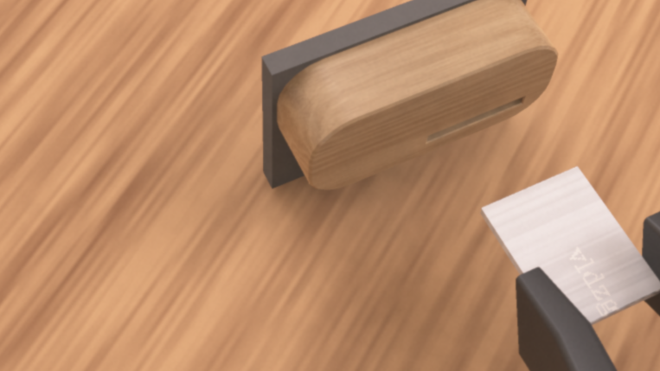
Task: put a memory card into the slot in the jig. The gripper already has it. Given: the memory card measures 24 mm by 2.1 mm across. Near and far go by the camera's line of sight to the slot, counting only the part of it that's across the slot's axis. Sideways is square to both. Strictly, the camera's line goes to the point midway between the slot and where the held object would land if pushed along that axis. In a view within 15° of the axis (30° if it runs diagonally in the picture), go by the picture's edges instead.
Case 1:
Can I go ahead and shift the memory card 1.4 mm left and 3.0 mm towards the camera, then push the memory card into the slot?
No. That move goes the wrong way. Shift the memory card 1.4 mm left and 3.0 mm away from the camera. Then push it straight in.
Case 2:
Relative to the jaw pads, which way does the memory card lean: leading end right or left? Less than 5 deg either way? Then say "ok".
ok
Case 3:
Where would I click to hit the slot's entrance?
[476, 119]
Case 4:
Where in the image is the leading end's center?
[528, 188]
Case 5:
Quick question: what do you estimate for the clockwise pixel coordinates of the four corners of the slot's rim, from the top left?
[428, 136], [524, 96], [522, 103], [427, 142]
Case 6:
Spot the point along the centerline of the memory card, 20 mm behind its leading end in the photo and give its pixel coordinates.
[580, 264]
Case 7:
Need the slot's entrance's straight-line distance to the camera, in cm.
26.3 cm
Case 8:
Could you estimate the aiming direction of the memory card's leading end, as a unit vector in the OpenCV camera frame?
[-0.43, -0.75, 0.50]
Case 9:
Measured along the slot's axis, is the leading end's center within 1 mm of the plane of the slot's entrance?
No
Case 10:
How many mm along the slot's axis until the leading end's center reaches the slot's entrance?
21.5 mm
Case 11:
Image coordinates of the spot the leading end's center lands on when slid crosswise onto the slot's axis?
[525, 196]
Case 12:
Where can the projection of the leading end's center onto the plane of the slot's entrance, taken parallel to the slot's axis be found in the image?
[478, 111]
